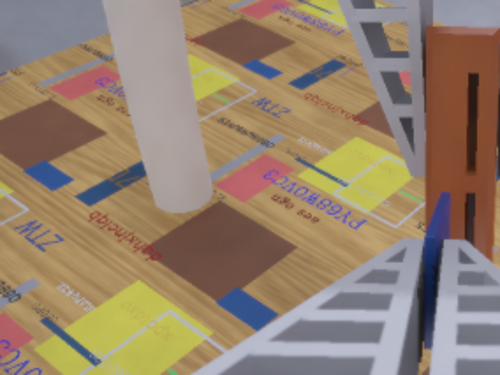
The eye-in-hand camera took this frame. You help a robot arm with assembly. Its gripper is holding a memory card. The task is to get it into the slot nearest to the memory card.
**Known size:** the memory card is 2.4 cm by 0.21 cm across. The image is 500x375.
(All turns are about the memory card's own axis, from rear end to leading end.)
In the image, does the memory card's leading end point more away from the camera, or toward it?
Away
